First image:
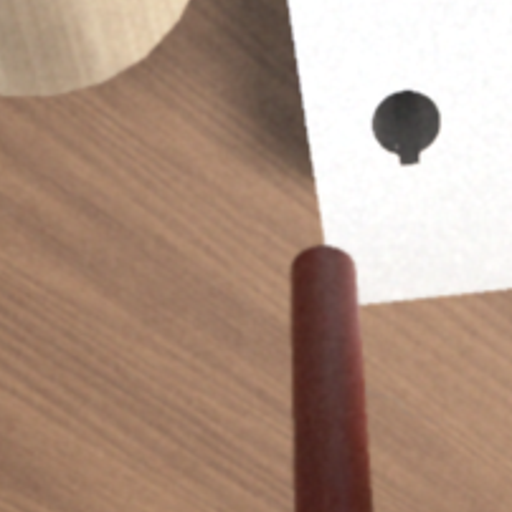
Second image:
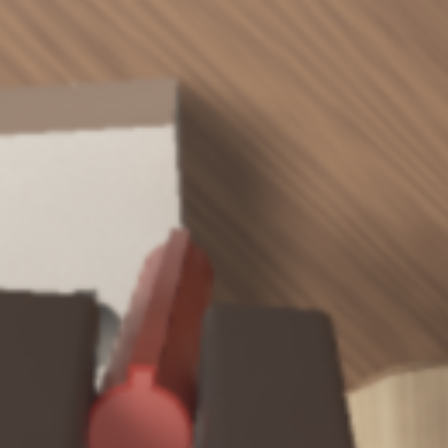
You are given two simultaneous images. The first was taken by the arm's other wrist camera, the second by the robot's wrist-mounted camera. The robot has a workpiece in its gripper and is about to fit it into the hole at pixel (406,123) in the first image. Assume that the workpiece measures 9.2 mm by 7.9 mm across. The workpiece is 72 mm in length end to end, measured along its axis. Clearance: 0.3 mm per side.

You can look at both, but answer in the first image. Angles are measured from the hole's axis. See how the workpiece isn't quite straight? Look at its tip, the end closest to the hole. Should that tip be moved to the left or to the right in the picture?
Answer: Right
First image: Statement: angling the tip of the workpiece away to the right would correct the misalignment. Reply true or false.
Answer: true
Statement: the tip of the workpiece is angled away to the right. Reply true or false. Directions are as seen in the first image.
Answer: false
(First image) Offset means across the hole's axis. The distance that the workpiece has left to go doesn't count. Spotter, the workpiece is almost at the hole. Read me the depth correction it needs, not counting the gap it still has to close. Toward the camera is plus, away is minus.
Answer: +11 mm
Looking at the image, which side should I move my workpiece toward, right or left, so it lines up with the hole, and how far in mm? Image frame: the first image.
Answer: Right, 10 mm
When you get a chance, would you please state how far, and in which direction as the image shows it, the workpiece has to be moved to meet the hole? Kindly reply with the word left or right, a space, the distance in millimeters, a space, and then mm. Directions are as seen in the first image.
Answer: right 10 mm
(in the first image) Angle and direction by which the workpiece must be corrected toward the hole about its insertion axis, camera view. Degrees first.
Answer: 7.1° counterclockwise
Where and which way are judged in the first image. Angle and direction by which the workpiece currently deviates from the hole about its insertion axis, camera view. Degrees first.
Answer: 7.1° clockwise
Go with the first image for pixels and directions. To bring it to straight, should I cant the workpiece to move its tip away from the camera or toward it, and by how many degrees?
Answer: Tip away from the camera, 7.4°
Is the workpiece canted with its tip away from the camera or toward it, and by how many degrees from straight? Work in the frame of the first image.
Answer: Tip toward the camera, 7.4°
